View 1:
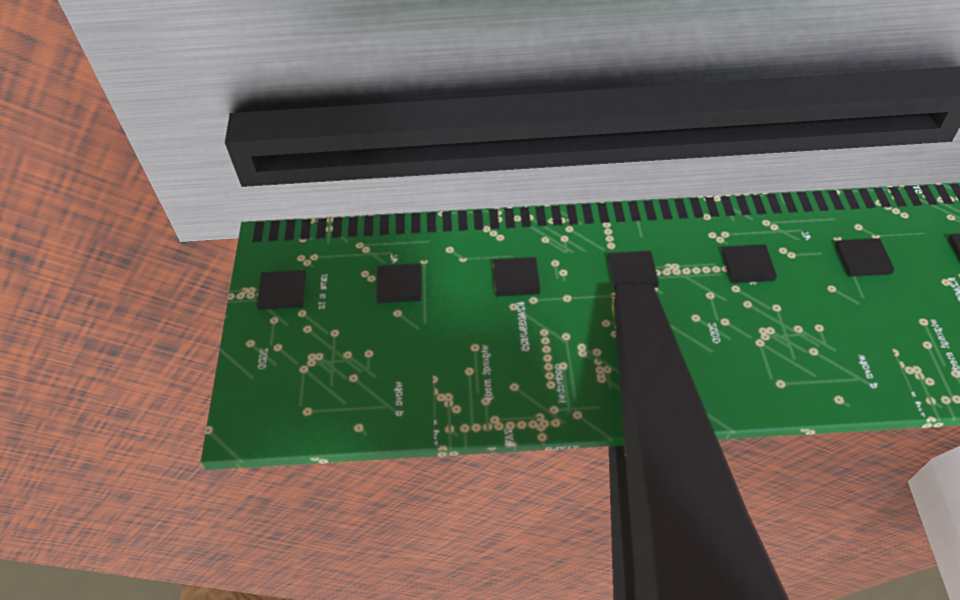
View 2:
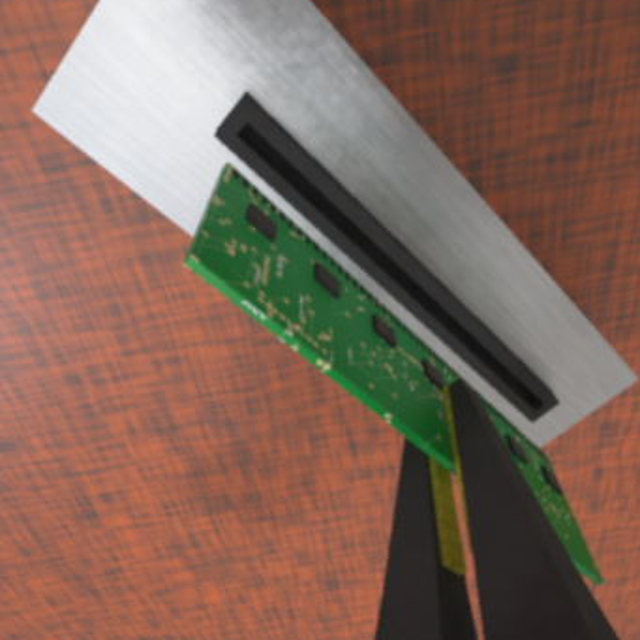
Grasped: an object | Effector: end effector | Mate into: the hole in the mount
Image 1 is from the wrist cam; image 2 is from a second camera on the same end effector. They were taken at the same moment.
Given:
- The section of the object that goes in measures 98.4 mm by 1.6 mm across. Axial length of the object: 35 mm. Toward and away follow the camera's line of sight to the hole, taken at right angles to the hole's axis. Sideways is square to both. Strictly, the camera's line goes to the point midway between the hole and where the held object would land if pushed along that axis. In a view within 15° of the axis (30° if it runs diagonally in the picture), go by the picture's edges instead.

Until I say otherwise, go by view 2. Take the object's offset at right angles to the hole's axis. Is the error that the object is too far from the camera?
Yes
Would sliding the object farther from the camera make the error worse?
Yes
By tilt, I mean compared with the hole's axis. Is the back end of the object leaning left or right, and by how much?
Left, 4°
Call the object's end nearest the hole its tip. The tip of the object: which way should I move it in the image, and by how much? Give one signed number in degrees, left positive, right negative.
4°
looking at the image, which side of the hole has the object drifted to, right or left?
left
